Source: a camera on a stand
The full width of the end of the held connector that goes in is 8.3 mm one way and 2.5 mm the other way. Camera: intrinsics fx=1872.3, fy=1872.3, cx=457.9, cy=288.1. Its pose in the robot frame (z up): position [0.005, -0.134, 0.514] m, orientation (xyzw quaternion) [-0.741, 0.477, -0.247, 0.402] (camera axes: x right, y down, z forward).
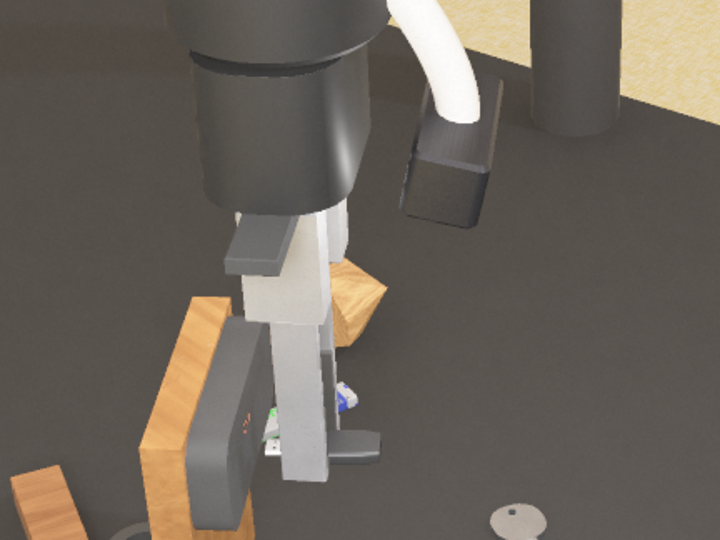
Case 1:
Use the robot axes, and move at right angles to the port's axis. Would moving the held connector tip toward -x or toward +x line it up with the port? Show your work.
Move toward the bottom of the picture ≈ -8.7 mm, along [-0.58, -0.22, -0.78]
Move further from the camera ≈ 0.5 mm, along [0.73, 0.27, -0.62]
x: -8.7 × -0.58 + 0.5 × 0.73 = 5.4 mm
So: +x

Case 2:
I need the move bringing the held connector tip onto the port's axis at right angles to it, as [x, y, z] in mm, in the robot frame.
[5.4, 2.0, 6.5]

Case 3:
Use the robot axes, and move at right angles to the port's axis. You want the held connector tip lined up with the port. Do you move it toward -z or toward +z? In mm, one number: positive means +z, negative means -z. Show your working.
Move toward the bottom of the picture ≈ -8.7 mm, along [-0.58, -0.22, -0.78]
Move further from the camera ≈ 0.5 mm, along [0.73, 0.27, -0.62]
z: -8.7 × -0.78 + 0.5 × -0.62 = 6.5 mm
So: 6.5

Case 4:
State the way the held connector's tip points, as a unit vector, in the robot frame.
[-0.40, 0.92, -0.01]

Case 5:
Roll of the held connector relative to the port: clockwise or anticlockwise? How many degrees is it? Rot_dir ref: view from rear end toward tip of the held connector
Can't tell exactly from this view: probably between 14° clockwise and 20° anticlockwise. I'd look again from closer, or from another side.

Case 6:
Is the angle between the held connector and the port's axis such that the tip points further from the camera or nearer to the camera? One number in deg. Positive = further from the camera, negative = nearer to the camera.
-2

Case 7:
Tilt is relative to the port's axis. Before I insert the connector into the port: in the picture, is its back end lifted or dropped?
Lifted

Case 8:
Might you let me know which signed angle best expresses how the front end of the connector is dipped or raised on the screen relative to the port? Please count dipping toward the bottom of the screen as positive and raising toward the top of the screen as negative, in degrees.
+2°

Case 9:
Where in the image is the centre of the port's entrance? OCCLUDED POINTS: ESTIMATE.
(246, 422)

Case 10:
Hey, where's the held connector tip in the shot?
(265, 447)

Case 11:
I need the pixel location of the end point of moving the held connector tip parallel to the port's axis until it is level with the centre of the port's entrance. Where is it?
(245, 446)
